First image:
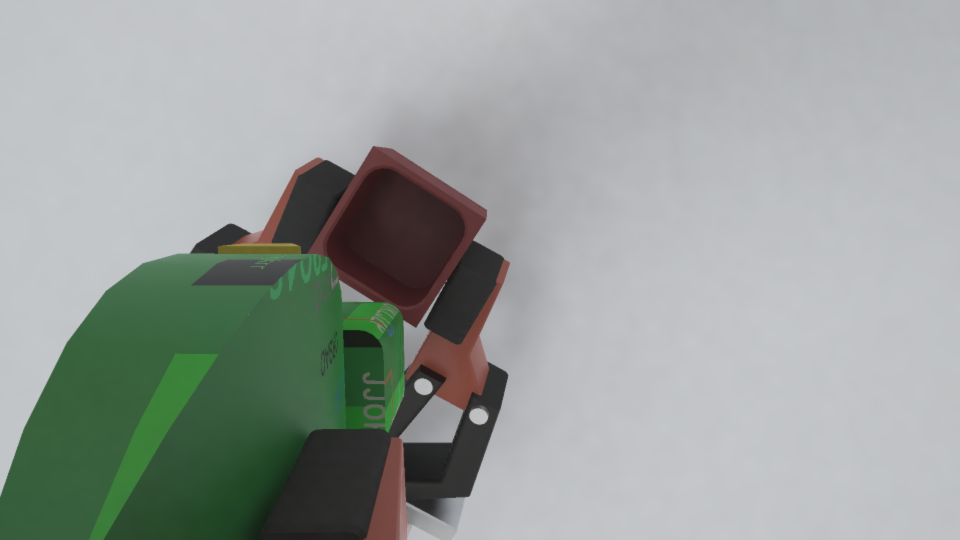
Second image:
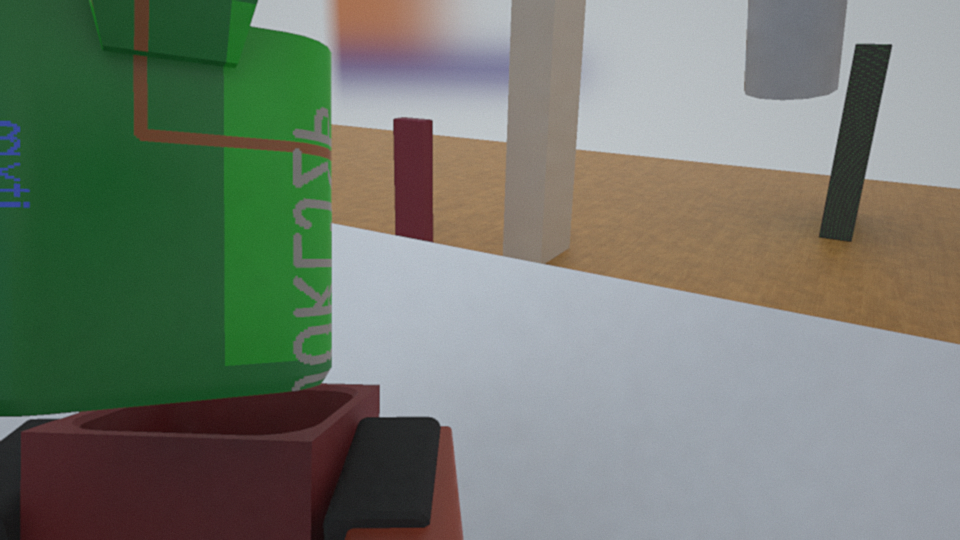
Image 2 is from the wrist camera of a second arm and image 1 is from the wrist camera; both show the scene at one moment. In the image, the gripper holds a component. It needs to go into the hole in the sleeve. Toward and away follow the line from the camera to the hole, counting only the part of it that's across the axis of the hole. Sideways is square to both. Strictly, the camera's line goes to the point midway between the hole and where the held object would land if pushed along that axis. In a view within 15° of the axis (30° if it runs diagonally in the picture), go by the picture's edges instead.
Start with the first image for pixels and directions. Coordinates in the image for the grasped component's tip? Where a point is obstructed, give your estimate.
(351, 353)
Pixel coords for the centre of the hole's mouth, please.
(394, 238)
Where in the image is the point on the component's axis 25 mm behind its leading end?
(319, 393)
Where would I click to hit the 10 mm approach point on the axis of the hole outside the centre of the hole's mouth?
(387, 244)
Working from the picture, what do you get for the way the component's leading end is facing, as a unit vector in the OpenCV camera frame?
[0.03, -0.14, 0.99]
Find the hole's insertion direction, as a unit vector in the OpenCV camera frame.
[0.02, -0.15, 0.99]
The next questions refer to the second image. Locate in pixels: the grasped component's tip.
(162, 377)
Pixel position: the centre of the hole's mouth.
(231, 404)
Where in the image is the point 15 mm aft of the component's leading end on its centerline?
(161, 189)
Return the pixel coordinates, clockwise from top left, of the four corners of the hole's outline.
(54, 427), (183, 382), (362, 387), (298, 435)
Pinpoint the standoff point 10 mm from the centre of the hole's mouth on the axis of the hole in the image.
(232, 319)
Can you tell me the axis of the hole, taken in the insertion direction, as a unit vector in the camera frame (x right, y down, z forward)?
[-0.01, 1.00, 0.00]
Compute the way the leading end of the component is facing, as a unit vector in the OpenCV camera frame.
[0.00, 1.00, 0.00]
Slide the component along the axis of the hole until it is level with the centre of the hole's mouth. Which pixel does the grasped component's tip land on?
(160, 472)
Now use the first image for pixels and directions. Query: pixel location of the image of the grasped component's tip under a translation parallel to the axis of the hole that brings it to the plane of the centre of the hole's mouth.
(358, 344)
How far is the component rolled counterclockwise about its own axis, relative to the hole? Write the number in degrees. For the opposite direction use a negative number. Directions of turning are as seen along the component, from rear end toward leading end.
33
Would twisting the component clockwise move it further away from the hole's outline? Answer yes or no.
No
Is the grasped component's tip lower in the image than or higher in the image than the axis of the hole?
Lower
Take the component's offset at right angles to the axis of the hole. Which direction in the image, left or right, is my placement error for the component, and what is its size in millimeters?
Left, 8.7 mm
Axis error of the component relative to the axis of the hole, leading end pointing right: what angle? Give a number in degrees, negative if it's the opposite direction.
1
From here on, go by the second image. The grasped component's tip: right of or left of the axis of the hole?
Left
